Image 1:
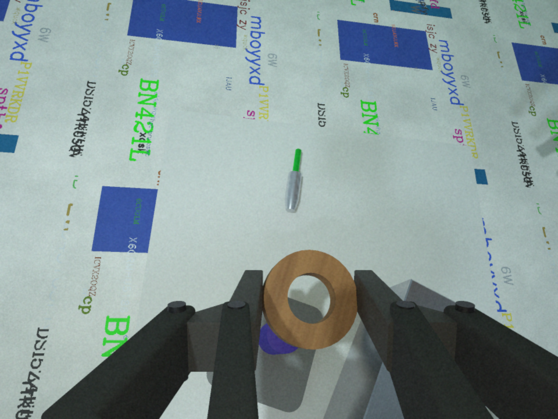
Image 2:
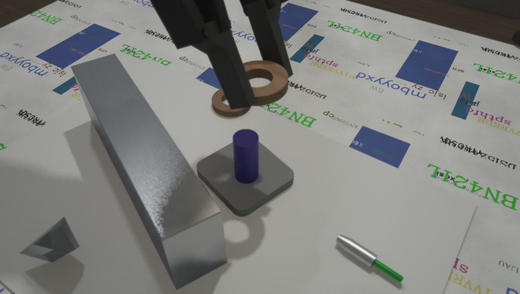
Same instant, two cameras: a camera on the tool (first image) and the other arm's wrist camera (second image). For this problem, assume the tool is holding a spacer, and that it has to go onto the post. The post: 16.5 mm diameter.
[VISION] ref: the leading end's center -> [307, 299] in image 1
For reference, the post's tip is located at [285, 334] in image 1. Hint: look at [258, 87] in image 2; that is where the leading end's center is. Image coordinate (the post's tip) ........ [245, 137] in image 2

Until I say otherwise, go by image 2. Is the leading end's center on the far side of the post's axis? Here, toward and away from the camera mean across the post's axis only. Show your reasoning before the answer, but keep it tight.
Leading end at [258, 87], post at [245, 137]
Gap along the axis ≈ 43.4 mm
Pushed straight on, it lands at [257, 143]
Its miss has a component of 5.8 px towards the camera
Scale that way ≈ 1.13 px/mm
Offset = 5.8 / 1.13 = 5.1 mm
Final answer: No
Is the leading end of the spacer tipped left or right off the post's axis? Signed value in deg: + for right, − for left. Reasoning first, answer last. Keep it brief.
Leading end at [258, 87]
10 mm back along its center line: [256, 71]
If it were straight, that would be at [258, 71]
The difference has a component of 1.1 px left
At about 1.9 px/mm, that's 1.1 / 1.9 = 0.6 mm
Its tail end leans asin(0.6 / 10) = 3° that way, so its leading end points right
Final answer: 3
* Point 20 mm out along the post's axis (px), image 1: [294, 331]
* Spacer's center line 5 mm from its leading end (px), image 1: [310, 298]
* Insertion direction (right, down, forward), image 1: [-0.16, 0.35, 0.92]
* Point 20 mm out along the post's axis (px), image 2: [245, 113]
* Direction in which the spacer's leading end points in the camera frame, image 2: [0.05, 0.70, 0.71]
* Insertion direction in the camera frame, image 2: [-0.01, 0.70, 0.71]
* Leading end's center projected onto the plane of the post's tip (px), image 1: [285, 312]
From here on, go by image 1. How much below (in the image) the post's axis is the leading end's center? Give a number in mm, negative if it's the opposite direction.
-9.2
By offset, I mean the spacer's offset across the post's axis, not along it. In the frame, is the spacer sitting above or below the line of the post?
Above
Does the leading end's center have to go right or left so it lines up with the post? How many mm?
Left, 0.2 mm
